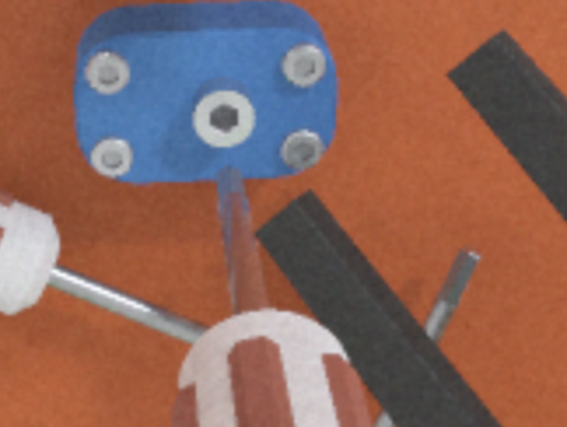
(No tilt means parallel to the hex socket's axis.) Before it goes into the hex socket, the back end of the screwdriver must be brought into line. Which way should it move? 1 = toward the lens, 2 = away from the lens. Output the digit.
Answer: 2

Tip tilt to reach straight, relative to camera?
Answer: 2° toward the camera.

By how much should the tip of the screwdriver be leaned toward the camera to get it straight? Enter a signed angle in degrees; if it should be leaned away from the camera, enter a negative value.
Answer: 2°

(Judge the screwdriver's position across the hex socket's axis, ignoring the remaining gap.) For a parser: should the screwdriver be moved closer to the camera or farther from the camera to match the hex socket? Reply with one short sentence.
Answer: It should be moved closer to the camera.
